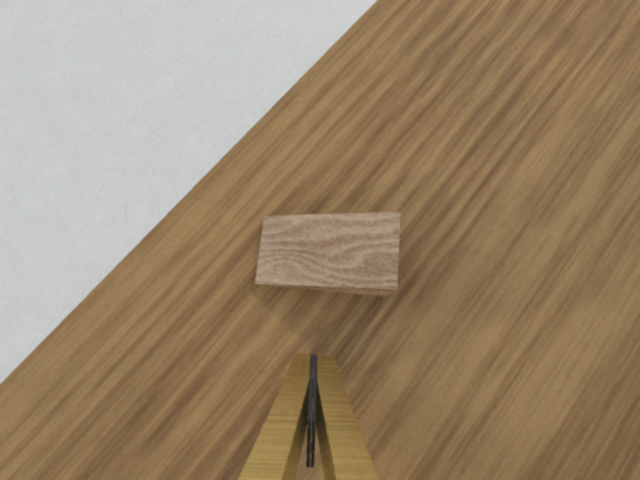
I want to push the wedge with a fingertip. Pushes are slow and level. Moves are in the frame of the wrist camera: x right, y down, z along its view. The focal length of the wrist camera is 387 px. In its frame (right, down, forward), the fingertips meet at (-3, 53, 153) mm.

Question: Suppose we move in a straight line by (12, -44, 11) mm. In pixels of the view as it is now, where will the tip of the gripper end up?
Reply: (341, 261)

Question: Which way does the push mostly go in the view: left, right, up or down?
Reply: up

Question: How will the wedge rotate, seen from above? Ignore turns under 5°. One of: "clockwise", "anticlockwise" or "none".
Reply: none
